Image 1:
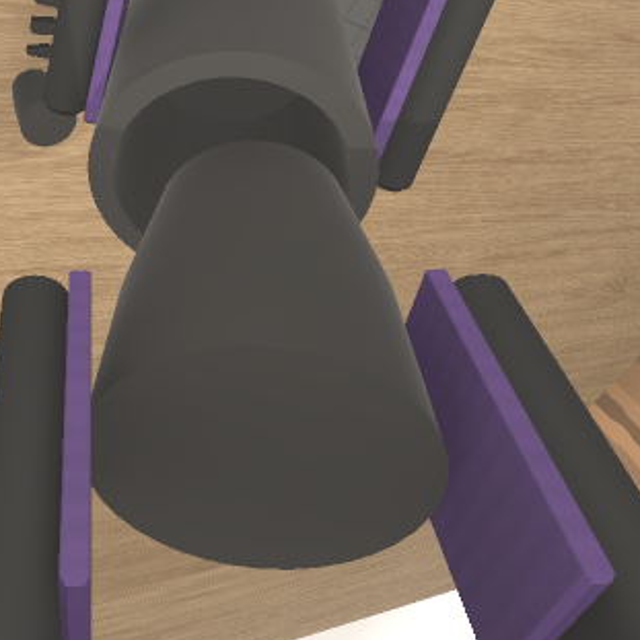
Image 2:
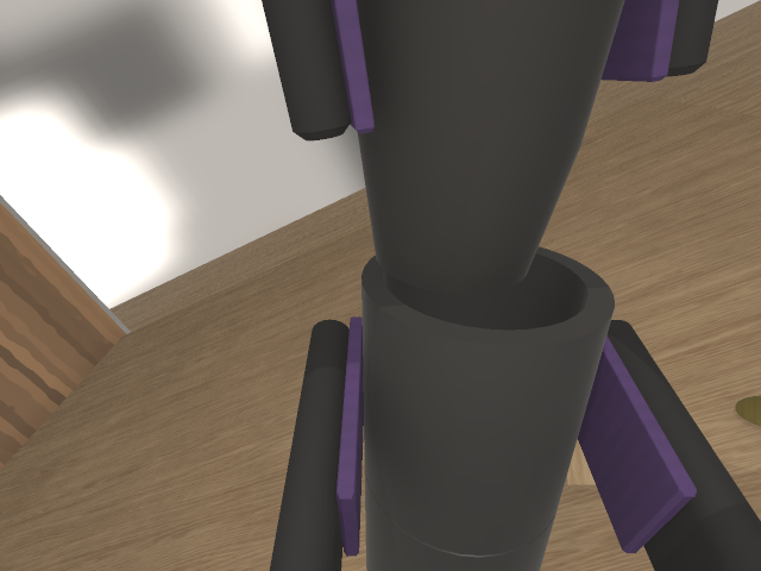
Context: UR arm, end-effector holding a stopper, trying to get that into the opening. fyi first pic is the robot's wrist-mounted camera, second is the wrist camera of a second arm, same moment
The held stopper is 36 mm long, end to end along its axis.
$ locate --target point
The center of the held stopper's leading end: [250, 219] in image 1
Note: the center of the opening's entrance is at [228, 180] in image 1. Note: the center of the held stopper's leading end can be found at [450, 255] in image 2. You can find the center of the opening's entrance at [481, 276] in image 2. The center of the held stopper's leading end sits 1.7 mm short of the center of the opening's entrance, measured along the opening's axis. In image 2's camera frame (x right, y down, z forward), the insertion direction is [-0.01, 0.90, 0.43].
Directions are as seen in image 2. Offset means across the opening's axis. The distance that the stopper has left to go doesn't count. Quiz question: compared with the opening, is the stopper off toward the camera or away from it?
Away from it

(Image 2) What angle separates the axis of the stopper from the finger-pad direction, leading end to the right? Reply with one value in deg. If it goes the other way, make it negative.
-10

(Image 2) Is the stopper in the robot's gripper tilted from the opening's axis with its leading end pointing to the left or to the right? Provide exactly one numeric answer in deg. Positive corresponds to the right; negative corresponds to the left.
-2

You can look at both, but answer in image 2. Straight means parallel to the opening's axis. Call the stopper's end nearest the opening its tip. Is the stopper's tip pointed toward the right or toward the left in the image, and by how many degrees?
Toward the left, 2°

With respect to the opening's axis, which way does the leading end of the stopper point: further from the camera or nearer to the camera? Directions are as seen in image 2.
further

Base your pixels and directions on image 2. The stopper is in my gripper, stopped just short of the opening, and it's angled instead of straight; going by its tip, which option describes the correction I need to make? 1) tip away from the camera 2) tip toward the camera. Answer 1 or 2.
2

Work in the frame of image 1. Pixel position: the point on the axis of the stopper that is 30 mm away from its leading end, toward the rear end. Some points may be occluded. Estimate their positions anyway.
[254, 417]

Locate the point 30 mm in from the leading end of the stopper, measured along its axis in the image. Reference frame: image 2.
[478, 23]

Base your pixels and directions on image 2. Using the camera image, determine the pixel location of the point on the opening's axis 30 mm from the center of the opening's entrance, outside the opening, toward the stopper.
[510, 38]

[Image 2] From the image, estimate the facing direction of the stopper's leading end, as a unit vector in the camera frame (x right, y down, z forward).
[-0.03, 0.87, 0.49]

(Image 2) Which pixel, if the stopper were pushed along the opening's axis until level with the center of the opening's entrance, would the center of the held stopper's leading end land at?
[449, 265]

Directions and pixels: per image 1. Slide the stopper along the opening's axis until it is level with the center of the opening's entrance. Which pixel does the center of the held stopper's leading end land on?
[250, 211]

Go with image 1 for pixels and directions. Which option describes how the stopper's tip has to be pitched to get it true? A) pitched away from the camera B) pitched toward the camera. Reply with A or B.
B

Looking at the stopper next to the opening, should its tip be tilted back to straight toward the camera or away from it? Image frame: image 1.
Its tip should be tilted back toward the camera.
